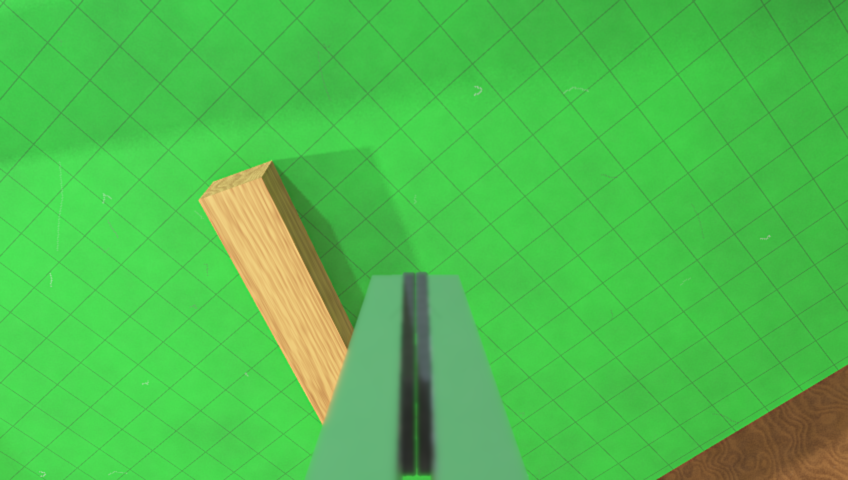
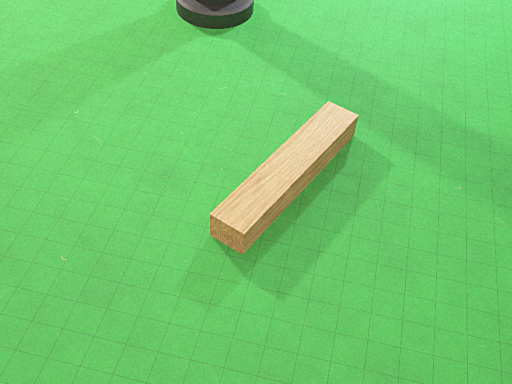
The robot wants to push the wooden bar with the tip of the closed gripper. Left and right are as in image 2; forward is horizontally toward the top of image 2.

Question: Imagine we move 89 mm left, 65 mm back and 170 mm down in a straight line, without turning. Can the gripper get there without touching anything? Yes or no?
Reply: Yes
